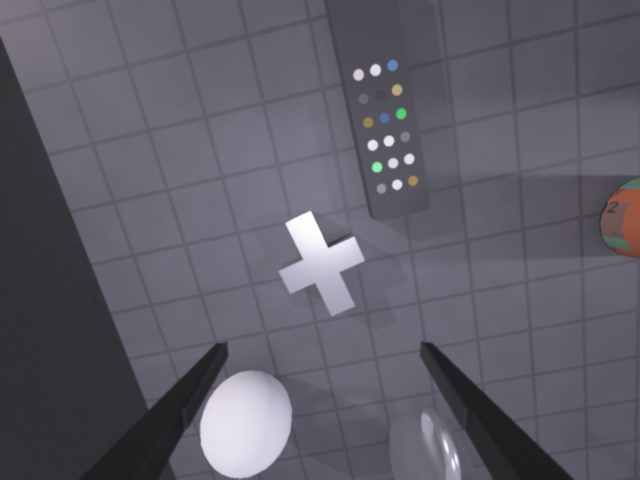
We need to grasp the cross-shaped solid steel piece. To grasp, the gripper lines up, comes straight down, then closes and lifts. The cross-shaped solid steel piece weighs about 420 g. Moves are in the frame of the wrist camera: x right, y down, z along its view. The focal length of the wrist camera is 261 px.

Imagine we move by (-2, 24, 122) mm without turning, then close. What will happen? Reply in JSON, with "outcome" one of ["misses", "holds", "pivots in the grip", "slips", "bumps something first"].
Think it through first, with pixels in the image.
Open fingertips: (276, 317) and (363, 316)
Their height above the table: 11 mm
Way in: clear.
Between the pads: nothing. They close 2 mm to the side of it.
Answer: {"outcome": "misses"}
